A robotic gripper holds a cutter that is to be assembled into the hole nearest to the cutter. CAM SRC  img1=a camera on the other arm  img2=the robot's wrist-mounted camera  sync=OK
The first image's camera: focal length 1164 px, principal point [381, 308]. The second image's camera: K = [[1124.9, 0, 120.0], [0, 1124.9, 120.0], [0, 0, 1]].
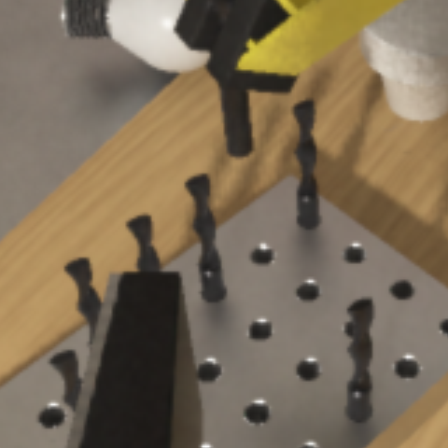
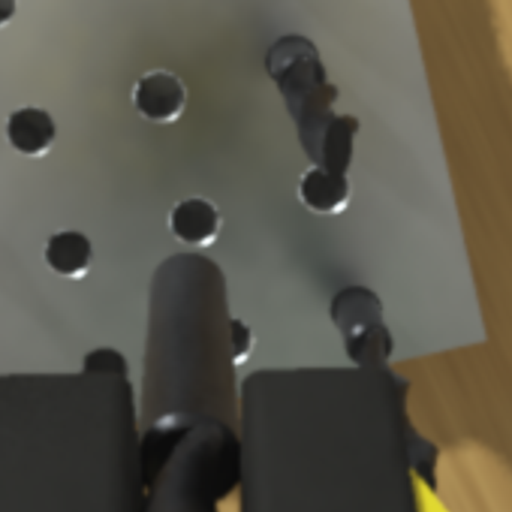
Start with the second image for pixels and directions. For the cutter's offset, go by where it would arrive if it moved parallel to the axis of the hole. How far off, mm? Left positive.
-3.9 mm
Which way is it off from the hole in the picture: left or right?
Right
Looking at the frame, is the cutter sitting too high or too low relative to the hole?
Too low
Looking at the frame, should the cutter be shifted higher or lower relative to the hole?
Higher
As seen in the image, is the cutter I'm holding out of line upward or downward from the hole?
downward
